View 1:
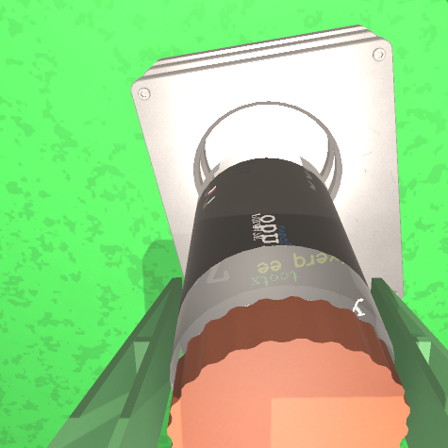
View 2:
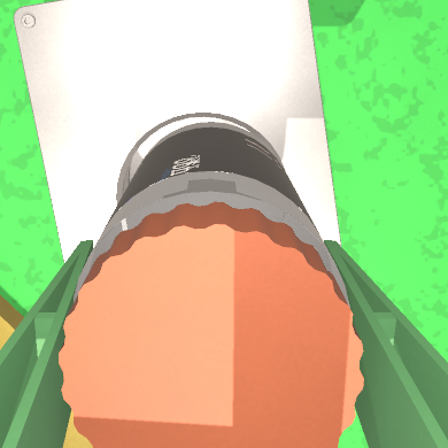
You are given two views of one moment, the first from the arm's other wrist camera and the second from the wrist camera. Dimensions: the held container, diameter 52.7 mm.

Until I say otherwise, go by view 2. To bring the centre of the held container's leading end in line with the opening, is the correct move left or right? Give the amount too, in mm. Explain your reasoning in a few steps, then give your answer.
Leading end at (210, 197), opening at (202, 198)
Gap along the axis ≈ 19.3 mm
Pushed straight in, it lands at (208, 183)
Its miss has a component of 7.4 px right
Scale that way ≈ 2.69 px/mm
Offset = 7.4 / 2.69 = 2.8 mm
=> left, 2.8 mm
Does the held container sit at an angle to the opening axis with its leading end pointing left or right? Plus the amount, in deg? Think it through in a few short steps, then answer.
Leading end at (210, 197)
50 mm back along its center line: (210, 255)
If it were straight, that would be at (219, 254)
The difference has a component of 9.0 px left
At about 4.0 px/mm, that's 9.0 / 4.0 = 2.2 mm
Its back end leans asin(2.2 / 50) = 3° that way, so its leading end points right
=> right, 3 deg
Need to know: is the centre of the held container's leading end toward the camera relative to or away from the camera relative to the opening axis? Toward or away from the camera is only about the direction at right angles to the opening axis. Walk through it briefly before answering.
View 2: leading end at (210, 197), opening at (202, 198)
View 1: leading end at (263, 206), opening at (267, 173)
Let g be the gap along the axis, d the offset away from view 2's camera, and s the offset to the right in view 2
s ≈ 2.7 mm
In view 2 it looks 0.2 mm out along the axis: 0.28 g + 0.96 d - 0.02 s = 0.2
In view 1 it looks 13.0 mm out along the axis: 0.41 g - 0.91 d + 0.07 s = 13.0
Solving: g = 19.3 mm, d = -5.4 mm
=> toward
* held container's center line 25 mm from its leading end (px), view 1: (267, 239)
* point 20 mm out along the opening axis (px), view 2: (204, 214)
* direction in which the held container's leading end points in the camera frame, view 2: [0.04, -0.14, 0.99]
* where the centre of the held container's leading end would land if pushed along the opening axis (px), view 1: (262, 185)
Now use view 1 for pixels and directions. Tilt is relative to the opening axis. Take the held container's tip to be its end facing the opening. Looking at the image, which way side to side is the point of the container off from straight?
Left
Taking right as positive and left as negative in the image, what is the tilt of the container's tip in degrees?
-3°
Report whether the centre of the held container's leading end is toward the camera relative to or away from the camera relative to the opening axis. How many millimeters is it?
away, 5.7 mm
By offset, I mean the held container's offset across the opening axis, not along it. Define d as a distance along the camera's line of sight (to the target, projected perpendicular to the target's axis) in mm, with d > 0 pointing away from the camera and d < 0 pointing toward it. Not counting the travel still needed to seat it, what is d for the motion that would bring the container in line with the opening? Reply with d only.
-5.7
